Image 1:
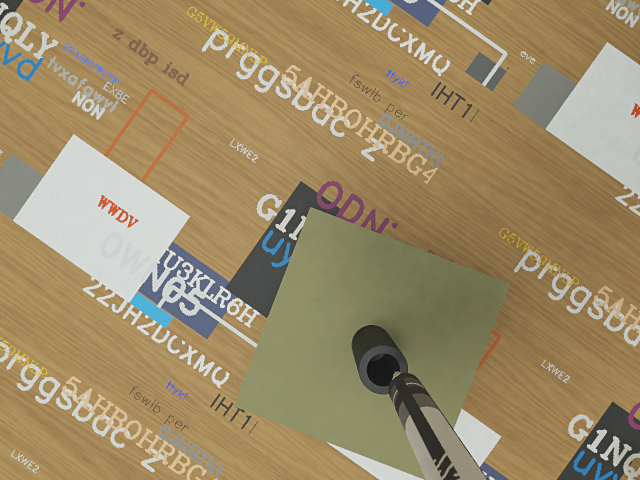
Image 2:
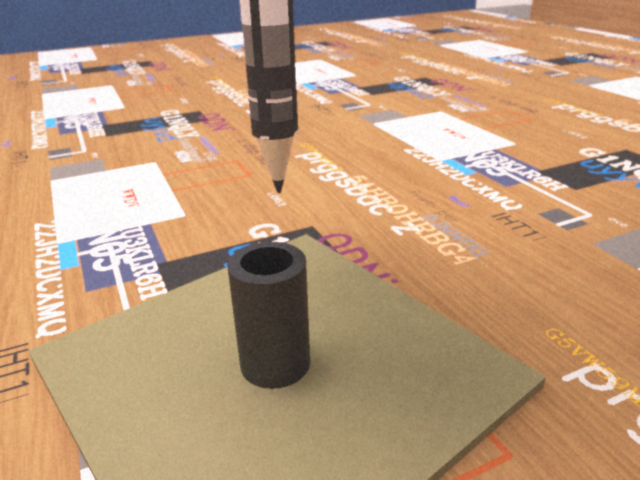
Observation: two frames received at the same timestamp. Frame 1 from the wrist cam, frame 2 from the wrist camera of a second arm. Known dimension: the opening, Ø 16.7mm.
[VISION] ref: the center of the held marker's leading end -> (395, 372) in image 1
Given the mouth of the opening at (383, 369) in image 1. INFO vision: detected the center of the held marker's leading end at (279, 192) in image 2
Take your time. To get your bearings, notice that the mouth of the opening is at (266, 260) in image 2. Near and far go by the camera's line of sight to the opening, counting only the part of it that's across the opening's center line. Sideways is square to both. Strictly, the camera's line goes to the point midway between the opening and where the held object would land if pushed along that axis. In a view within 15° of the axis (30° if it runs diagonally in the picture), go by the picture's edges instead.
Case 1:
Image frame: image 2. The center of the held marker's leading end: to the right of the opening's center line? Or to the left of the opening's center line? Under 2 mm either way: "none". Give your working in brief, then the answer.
Leading end at (279, 192), opening at (266, 260)
Gap along the axis ≈ 21.2 mm
Pushed straight in, it lands at (283, 252)
Its miss has a component of 16.7 px to the right
Scale that way ≈ 3.16 px/mm
Offset = 16.7 / 3.16 = 5.3 mm
Final answer: right

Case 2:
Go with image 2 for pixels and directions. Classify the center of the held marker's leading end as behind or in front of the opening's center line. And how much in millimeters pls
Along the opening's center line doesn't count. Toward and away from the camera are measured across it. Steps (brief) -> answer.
Image 2: leading end at (279, 192), opening at (266, 260)
Image 1: leading end at (395, 372), opening at (383, 369)
Let g be the gap along the axis, d the offset away from image 2's camera, and s the offset to the right in image 2
s ≈ 5.3 mm
In image 2 it looks 20.1 mm out along the axis: 0.85 g + 0.53 d - 0.01 s = 20.1
In image 1 it looks 3.0 mm out along the axis: 0.36 g - 0.92 d - 0.17 s = 3.0
Solving: g = 21.2 mm, d = 4.0 mm
Final answer: 4.0 mm behind

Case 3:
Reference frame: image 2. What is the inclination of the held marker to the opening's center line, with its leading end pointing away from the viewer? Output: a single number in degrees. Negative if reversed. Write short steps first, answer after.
Leading end at (279, 192)
50 mm back along its center line: (267, 14)
If it were straight, that would be at (267, 14)
The difference has a component of 0.0 px toward the viewer
At about 0.55 px/mm, that's 0.0 / 0.55 = 0.0 mm
Its tail end leans asin(0.0 / 50) = 0° that way
Final answer: 0
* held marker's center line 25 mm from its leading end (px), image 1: (409, 396)
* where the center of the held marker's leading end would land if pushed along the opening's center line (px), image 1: (387, 356)
